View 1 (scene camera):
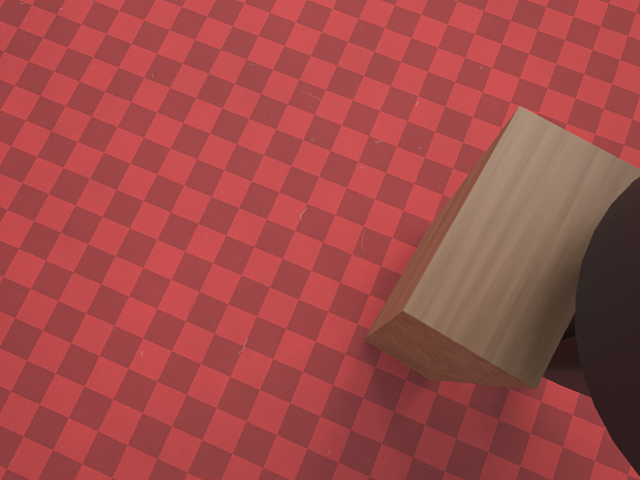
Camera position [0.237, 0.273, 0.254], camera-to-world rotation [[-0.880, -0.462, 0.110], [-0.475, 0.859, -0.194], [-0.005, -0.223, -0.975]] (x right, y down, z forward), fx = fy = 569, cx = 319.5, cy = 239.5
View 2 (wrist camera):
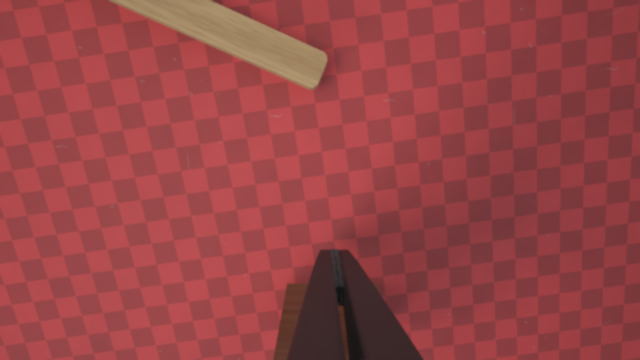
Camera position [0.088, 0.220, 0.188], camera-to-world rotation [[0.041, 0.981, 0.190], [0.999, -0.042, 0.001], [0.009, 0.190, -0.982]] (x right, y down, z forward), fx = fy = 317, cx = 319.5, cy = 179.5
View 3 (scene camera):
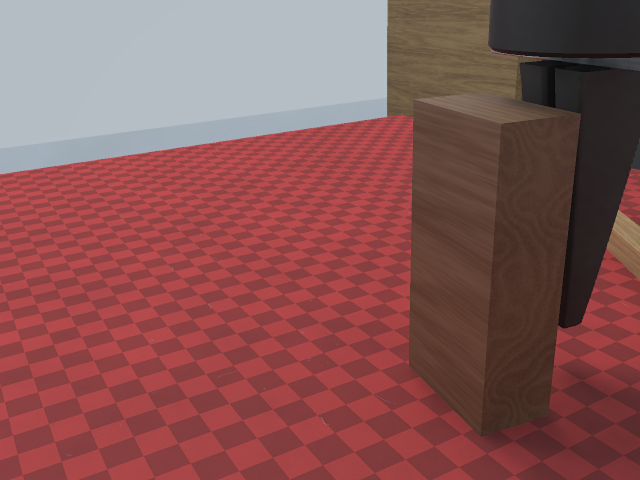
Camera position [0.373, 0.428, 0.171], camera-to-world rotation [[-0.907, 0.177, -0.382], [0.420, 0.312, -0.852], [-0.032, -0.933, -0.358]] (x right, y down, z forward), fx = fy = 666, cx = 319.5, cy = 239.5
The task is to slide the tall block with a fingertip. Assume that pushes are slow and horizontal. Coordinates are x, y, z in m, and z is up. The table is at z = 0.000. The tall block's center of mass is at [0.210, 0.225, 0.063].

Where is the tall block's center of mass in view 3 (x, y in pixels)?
[481, 259]
